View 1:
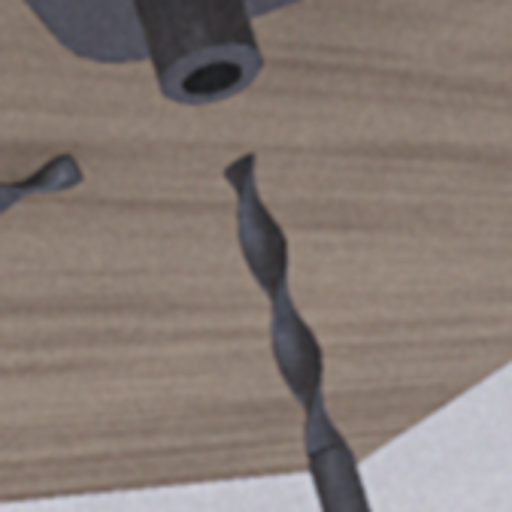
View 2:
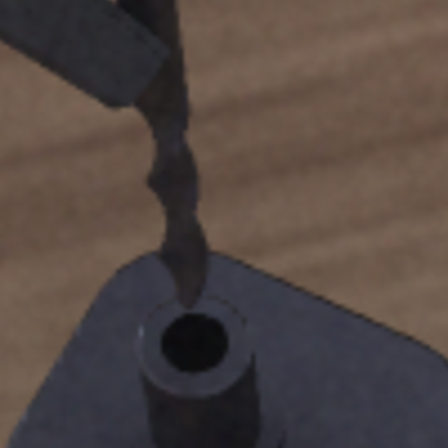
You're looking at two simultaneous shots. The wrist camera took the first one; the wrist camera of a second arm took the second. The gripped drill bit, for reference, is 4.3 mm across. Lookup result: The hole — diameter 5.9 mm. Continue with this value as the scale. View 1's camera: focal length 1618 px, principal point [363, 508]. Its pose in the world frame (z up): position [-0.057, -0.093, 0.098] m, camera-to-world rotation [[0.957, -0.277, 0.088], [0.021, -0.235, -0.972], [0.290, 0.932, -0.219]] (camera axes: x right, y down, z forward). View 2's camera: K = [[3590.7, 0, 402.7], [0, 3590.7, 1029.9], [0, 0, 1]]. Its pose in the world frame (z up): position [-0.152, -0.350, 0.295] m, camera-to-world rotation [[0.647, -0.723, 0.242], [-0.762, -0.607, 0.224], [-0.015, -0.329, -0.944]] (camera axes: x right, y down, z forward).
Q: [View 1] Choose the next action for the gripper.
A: It's lined up and straight, so guide it straight in.
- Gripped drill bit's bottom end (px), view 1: [238, 164]
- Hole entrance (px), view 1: [212, 78]
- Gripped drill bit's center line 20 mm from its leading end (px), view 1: [300, 361]
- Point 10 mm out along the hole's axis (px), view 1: [241, 173]
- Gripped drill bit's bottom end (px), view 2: [187, 288]
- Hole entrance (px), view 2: [194, 343]
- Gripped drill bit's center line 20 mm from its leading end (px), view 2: [168, 154]
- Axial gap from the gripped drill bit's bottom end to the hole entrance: 9.0 mm
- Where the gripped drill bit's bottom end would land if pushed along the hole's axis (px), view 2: [194, 343]
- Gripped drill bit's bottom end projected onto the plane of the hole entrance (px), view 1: [212, 78]
